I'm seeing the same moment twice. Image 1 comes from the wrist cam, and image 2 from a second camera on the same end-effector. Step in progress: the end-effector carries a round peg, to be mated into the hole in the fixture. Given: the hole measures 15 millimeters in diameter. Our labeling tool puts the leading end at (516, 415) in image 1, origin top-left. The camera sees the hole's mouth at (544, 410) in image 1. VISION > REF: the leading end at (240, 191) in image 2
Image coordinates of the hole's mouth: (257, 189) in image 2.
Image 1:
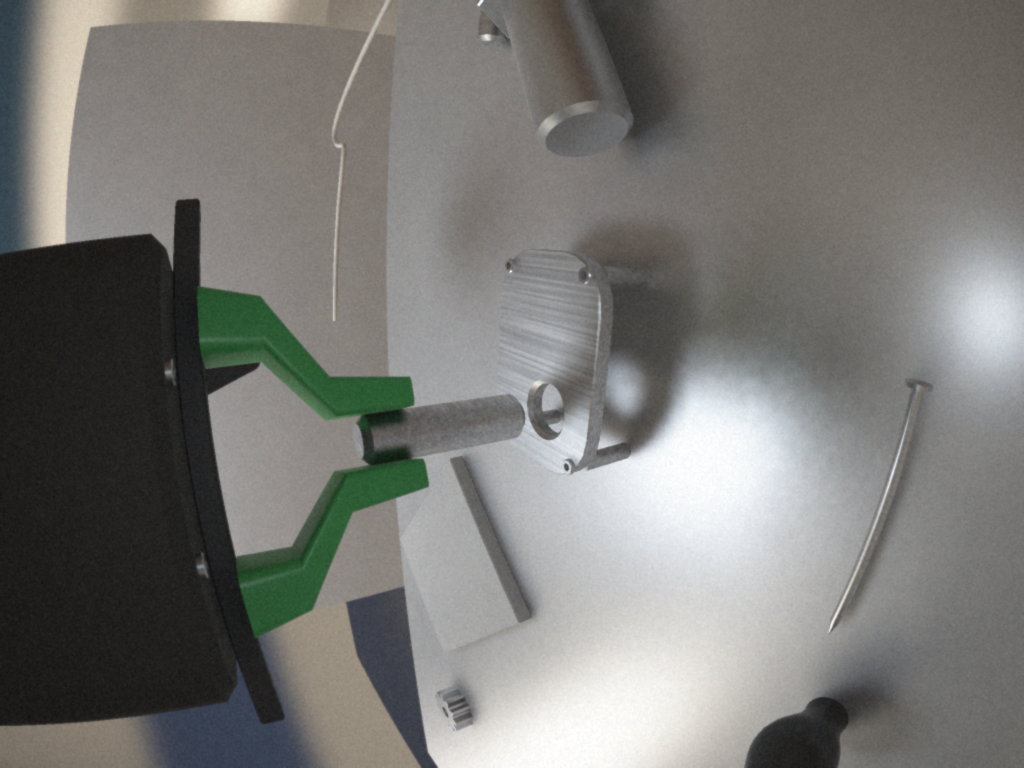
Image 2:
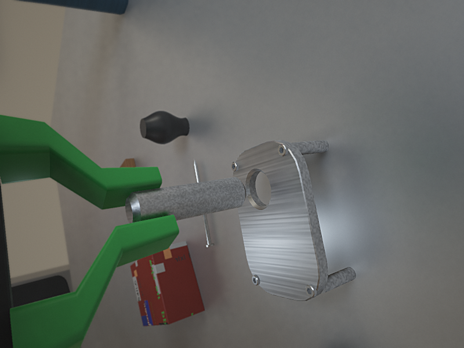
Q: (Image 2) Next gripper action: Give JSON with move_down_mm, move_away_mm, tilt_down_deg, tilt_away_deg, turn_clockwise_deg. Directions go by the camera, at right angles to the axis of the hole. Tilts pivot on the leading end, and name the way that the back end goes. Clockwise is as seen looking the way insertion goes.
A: {"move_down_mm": 0.3, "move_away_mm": 0.6, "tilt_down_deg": 0, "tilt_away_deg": 0, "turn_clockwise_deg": 0}
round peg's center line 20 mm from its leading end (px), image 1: (451, 426)
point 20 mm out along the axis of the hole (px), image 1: (483, 420)
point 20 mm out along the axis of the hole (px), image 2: (216, 196)
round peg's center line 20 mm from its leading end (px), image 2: (195, 199)
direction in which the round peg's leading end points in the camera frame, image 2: [0.83, -0.12, 0.54]
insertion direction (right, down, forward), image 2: [0.83, -0.11, 0.54]
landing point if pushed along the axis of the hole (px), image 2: (258, 188)
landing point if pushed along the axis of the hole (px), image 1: (543, 410)
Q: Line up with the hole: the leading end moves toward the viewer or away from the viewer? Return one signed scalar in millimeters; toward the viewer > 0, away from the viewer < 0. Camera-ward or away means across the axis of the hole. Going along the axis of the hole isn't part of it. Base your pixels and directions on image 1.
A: 0.7
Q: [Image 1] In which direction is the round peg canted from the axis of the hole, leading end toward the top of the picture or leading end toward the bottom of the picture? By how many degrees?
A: 0 degrees
